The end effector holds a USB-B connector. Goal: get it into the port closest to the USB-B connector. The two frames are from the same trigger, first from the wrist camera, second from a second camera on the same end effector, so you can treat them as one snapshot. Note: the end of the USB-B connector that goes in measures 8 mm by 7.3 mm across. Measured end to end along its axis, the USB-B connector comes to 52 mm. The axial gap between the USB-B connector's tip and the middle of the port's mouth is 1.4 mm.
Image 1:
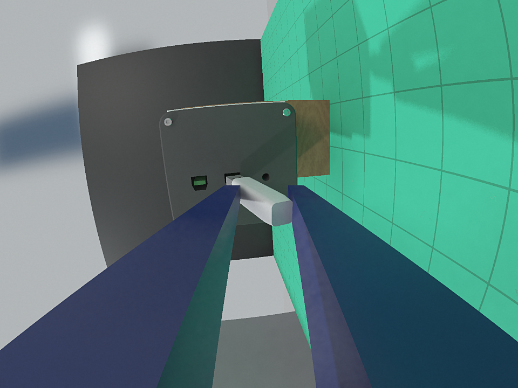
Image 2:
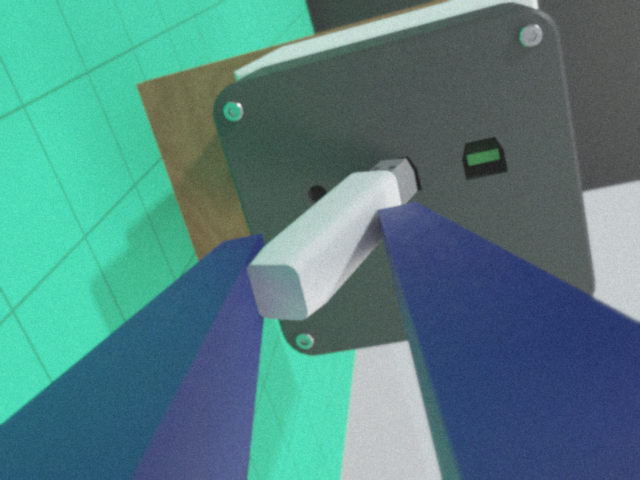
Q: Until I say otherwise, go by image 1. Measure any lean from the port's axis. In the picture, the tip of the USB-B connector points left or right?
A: left

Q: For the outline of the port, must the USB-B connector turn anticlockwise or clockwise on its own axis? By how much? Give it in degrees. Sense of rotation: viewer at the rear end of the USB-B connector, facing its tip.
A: 3 degrees anticlockwise

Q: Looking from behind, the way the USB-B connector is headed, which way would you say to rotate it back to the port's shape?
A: Counterclockwise.

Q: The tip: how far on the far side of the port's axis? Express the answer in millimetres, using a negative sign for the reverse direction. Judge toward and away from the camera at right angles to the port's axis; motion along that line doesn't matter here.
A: 0.8

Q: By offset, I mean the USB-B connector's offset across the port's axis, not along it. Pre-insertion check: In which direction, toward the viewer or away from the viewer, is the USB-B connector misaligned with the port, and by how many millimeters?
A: Away from the viewer, 0.8 mm

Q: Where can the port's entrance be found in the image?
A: [232, 180]

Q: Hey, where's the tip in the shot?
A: [233, 182]

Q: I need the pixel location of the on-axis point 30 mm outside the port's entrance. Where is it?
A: [235, 198]

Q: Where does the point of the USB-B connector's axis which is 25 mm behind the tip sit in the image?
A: [252, 194]

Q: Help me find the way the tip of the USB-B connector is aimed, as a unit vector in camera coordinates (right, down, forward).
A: [-0.46, -0.26, 0.85]

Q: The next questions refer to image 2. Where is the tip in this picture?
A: [396, 175]

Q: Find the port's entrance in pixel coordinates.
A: [398, 176]

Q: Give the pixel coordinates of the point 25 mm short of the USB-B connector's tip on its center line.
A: [348, 222]

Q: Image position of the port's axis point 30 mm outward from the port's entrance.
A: [391, 225]

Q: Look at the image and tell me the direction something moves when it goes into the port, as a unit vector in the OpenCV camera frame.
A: [0.14, -0.36, 0.92]

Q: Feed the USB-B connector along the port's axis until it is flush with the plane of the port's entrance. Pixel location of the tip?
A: [397, 173]

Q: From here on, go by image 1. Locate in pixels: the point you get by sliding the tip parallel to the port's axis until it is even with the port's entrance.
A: [233, 181]

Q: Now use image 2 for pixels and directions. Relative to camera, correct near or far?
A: Far

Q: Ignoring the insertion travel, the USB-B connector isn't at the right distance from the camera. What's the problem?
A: It's too close to the camera.

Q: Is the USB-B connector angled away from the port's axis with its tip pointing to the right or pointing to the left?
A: right
